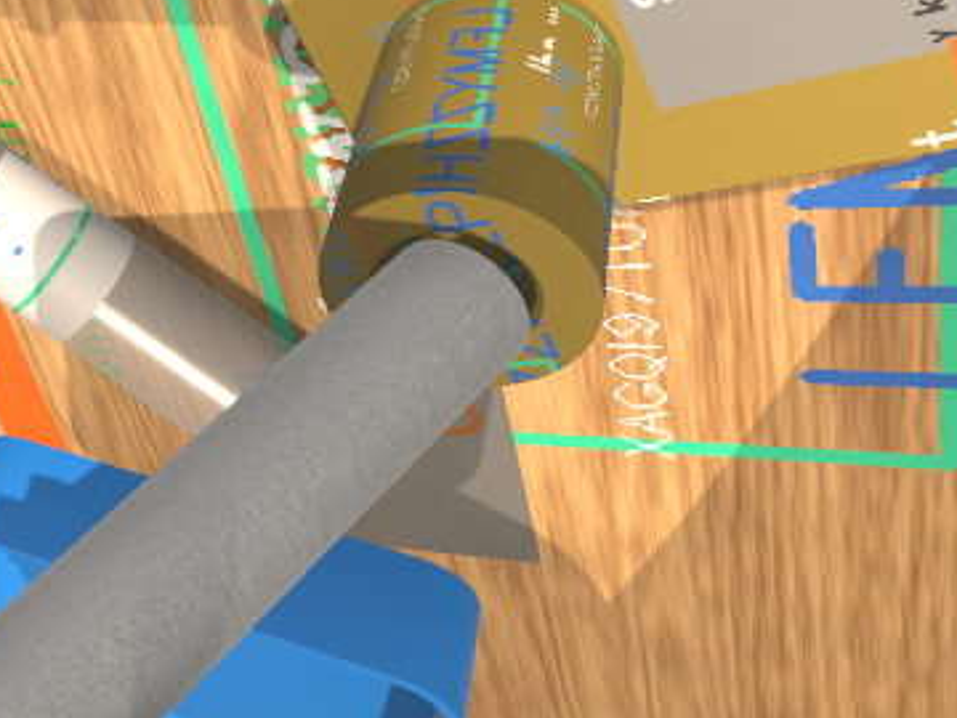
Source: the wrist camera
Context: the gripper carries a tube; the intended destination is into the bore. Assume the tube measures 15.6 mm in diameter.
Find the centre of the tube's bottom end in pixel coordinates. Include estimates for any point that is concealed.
[459, 301]
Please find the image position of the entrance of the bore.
[453, 293]
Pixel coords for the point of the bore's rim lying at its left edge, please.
[376, 278]
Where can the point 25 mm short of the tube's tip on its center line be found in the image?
[318, 436]
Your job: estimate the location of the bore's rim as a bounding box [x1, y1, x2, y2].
[376, 238, 535, 346]
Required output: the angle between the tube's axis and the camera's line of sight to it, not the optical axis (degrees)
48°
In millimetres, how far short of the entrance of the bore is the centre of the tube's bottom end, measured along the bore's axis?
3.3 mm
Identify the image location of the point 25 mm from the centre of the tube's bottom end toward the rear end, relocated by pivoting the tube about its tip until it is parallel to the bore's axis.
[424, 482]
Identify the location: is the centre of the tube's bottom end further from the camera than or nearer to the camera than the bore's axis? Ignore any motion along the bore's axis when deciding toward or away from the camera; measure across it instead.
Nearer
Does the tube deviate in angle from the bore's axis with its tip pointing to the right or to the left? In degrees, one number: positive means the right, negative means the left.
24
